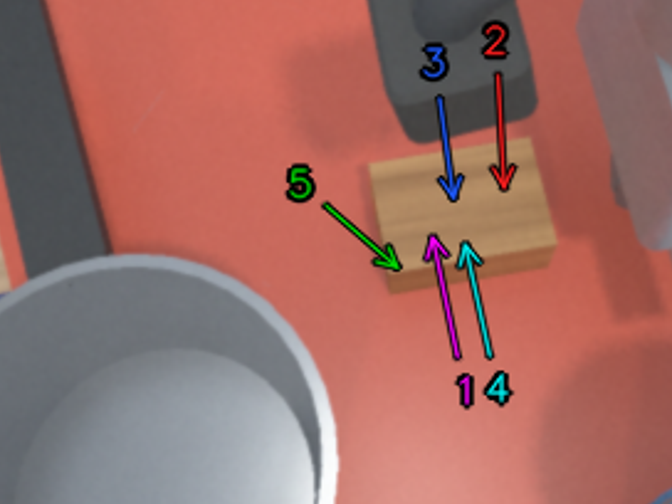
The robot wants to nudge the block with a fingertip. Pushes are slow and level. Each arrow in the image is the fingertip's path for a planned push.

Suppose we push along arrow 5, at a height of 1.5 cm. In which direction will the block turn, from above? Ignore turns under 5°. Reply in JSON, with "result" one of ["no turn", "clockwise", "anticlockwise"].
{"result": "anticlockwise"}
